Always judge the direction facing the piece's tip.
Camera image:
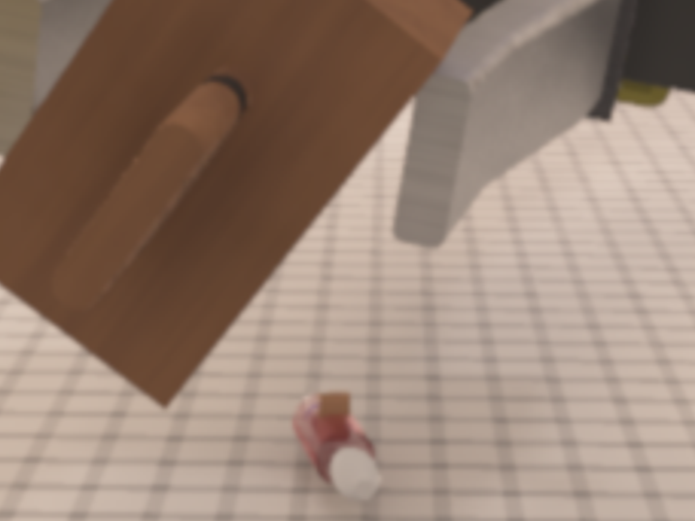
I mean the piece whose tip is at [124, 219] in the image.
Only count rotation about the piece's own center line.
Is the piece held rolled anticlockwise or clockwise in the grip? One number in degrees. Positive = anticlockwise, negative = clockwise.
-28

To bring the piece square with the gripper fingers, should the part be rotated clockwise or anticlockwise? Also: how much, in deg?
Anticlockwise, 28°
